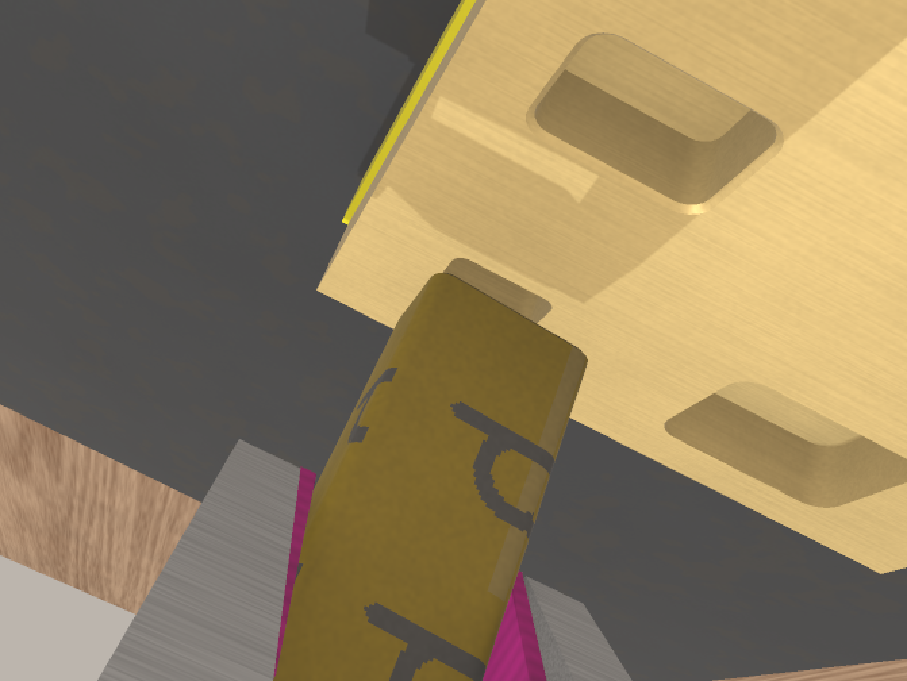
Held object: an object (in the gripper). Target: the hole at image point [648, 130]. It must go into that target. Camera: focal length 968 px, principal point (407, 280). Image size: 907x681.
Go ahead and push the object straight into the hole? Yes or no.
No. Swing the object's rear end 3° to the right and 4° away from the viewer, pivoting on its tip. Move the object 9 mm to the right and 24 mm toward the viewer. Then slide it straight in.
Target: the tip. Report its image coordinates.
(491, 336)
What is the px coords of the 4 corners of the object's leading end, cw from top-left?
(444, 269), (586, 352), (534, 396), (404, 321)
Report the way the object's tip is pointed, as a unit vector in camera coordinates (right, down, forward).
[0.37, -0.72, 0.59]
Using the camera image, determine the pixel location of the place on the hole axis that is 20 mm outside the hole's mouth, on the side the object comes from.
(606, 281)
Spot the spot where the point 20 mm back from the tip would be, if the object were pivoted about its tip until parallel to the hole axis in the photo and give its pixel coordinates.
(438, 489)
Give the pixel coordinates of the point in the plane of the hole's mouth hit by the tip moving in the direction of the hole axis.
(525, 239)
